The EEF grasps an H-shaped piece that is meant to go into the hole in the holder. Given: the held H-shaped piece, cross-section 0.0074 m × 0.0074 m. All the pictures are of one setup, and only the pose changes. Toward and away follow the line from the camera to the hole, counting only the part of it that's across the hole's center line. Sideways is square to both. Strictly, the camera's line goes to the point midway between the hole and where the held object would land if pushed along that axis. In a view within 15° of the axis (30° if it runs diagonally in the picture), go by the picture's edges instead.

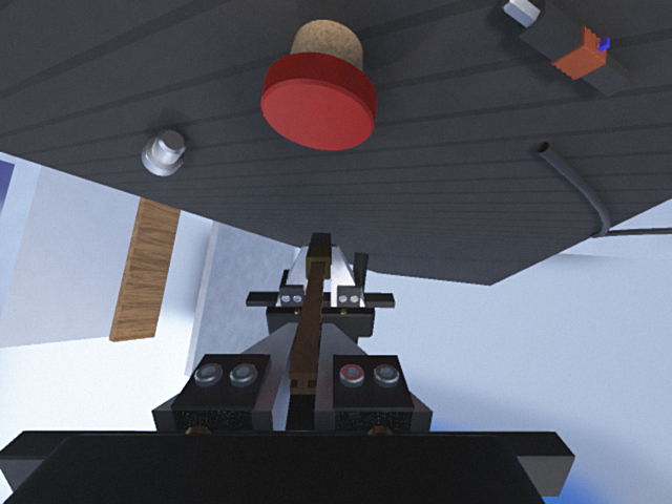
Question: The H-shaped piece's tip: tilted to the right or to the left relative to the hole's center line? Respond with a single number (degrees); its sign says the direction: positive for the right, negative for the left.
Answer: 0
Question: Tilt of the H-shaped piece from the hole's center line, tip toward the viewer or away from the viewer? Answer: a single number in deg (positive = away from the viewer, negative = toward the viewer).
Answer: 0
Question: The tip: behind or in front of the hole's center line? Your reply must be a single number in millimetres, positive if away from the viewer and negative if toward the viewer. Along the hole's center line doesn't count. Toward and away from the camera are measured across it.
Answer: 0.0
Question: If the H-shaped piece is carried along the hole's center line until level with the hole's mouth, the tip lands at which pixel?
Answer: (318, 268)
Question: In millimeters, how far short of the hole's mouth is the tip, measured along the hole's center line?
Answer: 0.7 mm

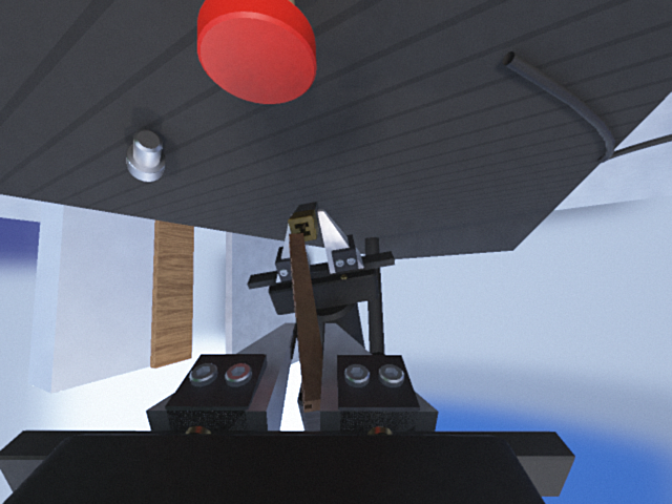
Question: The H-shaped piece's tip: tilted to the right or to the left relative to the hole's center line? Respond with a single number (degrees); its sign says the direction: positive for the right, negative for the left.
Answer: -18
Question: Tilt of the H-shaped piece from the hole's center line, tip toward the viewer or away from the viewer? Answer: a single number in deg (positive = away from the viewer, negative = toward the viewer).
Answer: -15
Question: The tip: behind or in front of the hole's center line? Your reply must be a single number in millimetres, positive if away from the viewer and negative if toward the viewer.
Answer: 2.8
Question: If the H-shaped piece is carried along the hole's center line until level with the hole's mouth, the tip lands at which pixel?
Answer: (298, 233)
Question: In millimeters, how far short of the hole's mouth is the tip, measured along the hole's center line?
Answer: 12.0 mm

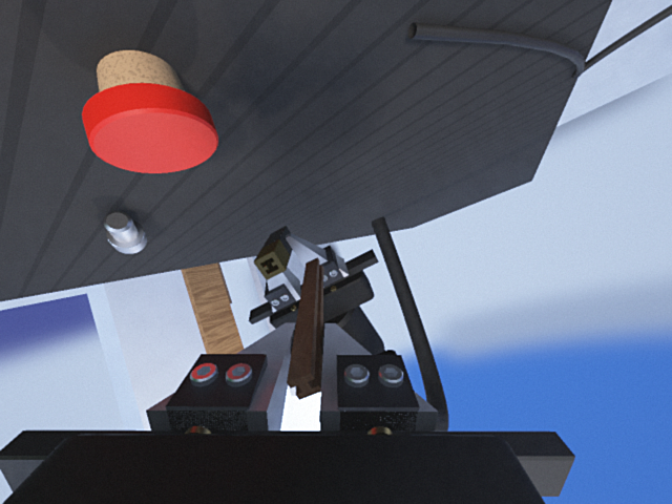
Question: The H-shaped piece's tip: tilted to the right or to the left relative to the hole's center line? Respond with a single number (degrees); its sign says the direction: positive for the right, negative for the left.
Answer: 0
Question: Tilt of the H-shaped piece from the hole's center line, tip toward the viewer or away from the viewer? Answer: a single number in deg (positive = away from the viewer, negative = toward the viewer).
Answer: 0
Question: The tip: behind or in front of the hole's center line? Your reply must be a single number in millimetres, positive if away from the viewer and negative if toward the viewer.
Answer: -10.1
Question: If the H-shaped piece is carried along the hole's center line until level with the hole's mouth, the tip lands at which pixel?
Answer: (315, 261)
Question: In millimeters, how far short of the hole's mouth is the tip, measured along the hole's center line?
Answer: 5.3 mm

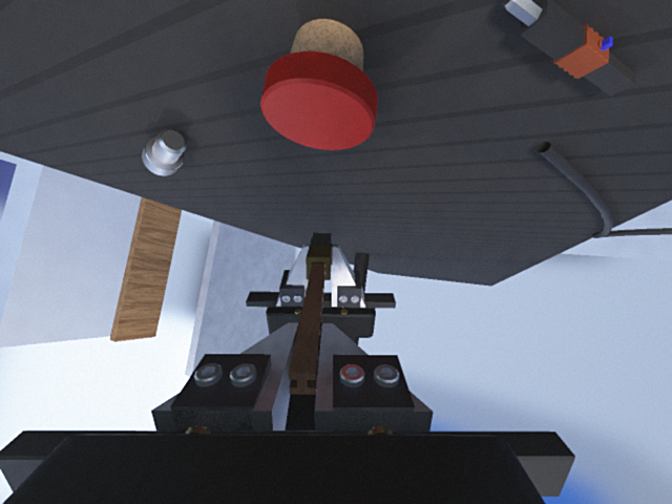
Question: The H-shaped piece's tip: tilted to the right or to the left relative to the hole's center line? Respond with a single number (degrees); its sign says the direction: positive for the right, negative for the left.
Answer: 0
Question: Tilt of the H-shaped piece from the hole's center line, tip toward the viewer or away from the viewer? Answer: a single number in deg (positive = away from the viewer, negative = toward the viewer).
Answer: 0
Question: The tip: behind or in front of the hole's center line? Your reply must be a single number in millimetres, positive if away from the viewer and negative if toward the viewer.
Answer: 0.0
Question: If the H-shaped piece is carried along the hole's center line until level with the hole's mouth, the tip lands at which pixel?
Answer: (318, 269)
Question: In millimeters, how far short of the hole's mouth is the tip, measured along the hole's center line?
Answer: 0.2 mm

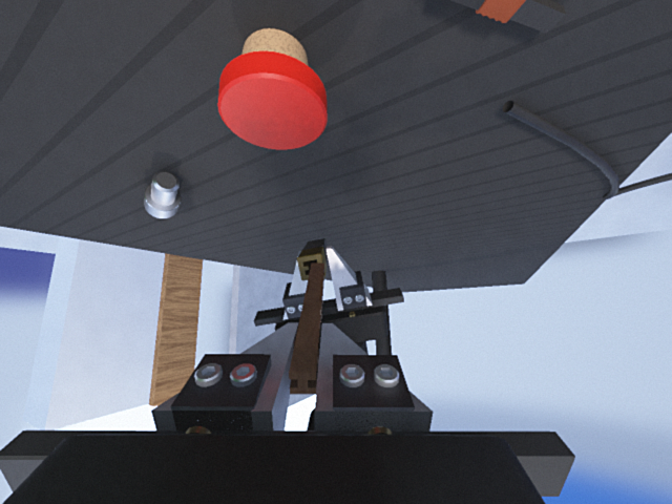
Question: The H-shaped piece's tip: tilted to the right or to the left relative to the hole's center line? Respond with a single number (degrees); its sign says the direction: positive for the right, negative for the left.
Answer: -3
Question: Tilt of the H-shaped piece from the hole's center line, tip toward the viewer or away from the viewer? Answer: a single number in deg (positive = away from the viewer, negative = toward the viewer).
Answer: -6
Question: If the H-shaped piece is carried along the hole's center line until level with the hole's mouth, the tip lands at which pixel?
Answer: (318, 268)
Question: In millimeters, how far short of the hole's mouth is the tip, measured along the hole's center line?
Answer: 0.7 mm

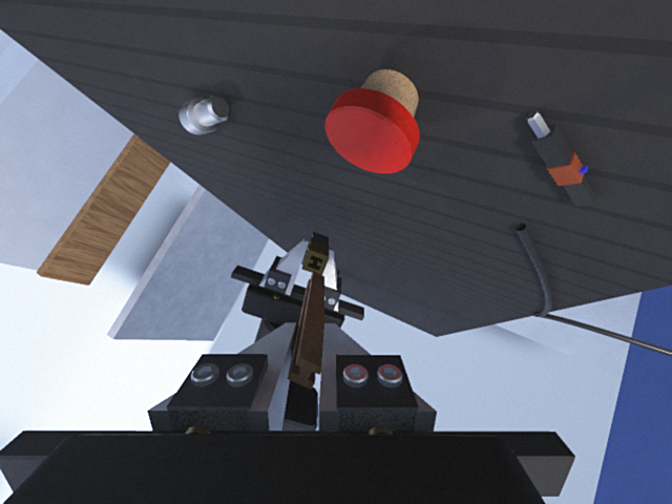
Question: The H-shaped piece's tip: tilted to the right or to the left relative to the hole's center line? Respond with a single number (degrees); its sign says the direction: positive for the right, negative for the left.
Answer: 0
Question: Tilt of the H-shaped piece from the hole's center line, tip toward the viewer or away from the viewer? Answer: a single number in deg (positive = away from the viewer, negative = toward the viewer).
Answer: 4
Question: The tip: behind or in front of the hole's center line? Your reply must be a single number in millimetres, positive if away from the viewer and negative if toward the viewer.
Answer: 3.5
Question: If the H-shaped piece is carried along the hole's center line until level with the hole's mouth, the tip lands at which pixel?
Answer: (317, 268)
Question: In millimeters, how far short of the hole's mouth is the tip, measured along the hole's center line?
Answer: 18.1 mm

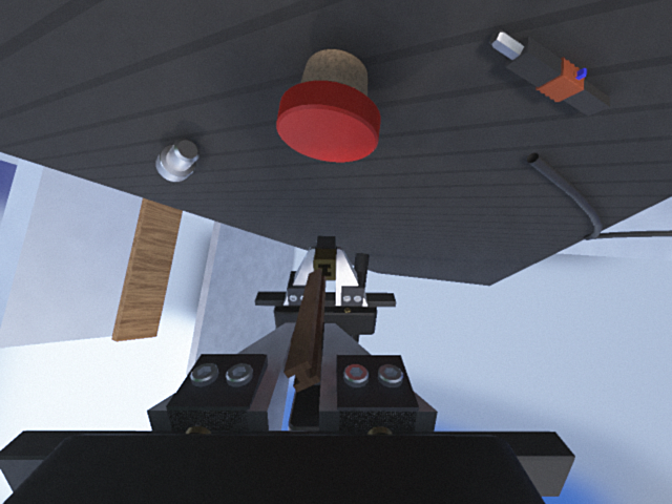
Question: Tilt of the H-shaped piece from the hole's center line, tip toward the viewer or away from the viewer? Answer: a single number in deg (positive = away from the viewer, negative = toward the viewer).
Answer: 4
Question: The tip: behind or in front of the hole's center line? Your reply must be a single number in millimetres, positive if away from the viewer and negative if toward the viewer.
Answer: -0.7
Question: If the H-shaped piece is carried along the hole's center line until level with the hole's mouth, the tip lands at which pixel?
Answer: (318, 268)
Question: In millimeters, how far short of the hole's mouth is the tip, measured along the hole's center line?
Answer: 11.3 mm

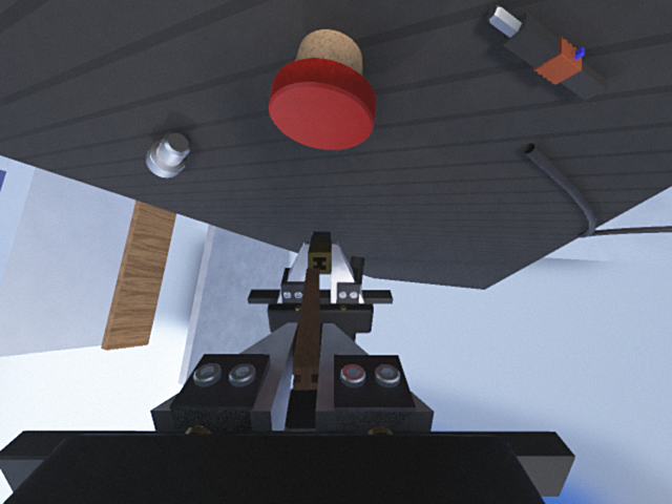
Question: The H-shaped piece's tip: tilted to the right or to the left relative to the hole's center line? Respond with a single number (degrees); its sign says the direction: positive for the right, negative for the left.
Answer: -1
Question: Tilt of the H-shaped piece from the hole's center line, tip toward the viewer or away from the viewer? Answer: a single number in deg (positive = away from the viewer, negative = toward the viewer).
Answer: 2
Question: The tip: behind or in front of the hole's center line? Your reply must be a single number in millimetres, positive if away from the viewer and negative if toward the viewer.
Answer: 3.9
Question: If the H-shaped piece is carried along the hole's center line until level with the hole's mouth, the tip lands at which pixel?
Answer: (313, 269)
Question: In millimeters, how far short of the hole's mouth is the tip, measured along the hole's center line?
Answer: 7.7 mm
